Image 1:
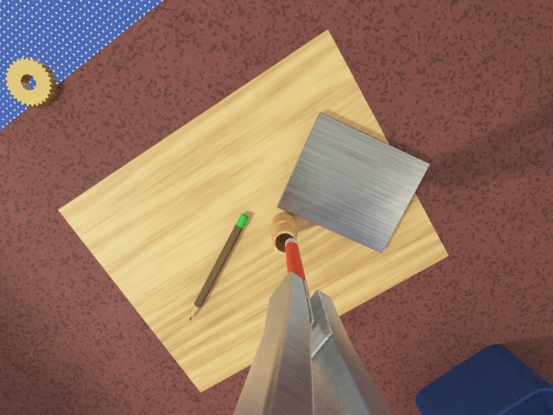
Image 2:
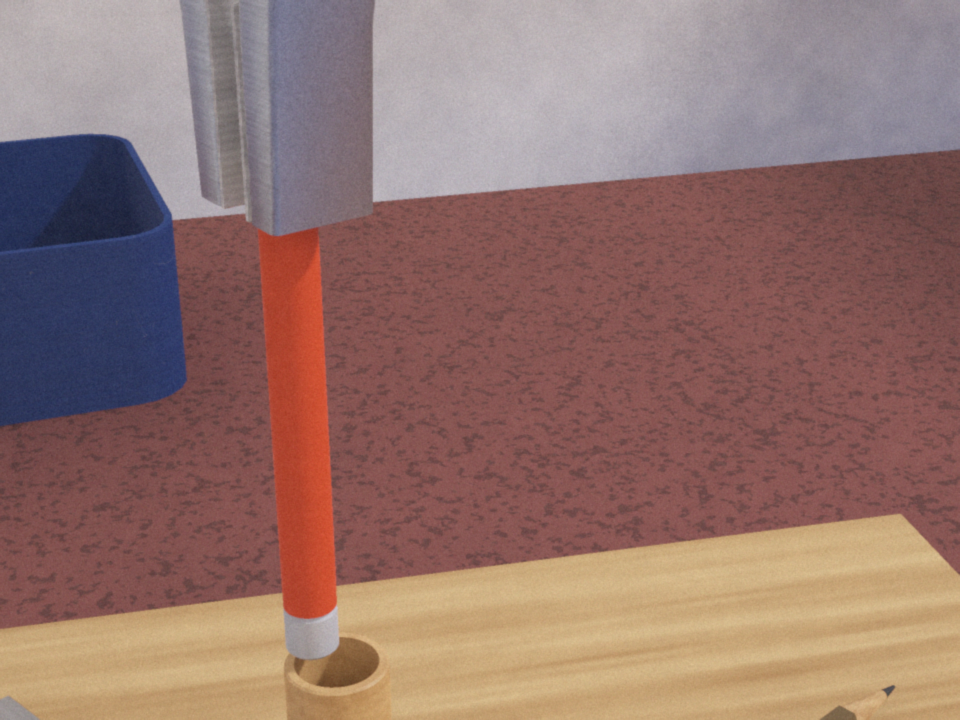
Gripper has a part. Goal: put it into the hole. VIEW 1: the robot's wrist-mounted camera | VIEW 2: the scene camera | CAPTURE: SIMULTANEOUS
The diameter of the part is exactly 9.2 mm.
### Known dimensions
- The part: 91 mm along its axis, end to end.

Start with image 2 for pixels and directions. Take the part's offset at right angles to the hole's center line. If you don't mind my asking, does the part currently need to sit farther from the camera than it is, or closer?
closer
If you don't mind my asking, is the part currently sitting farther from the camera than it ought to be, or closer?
farther
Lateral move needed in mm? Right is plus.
4.0 mm
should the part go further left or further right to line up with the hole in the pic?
further right
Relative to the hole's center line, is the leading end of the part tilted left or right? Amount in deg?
0°
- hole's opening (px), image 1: (285, 242)
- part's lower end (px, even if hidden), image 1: (291, 243)
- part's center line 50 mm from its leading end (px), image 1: (295, 271)
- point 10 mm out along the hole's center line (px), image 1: (285, 247)
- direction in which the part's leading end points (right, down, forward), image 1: [0.00, -0.19, 0.98]
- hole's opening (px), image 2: (336, 661)
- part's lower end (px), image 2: (312, 648)
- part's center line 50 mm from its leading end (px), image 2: (297, 387)
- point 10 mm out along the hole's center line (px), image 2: (334, 613)
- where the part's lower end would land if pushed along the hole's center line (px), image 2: (313, 656)
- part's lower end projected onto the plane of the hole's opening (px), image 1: (291, 242)
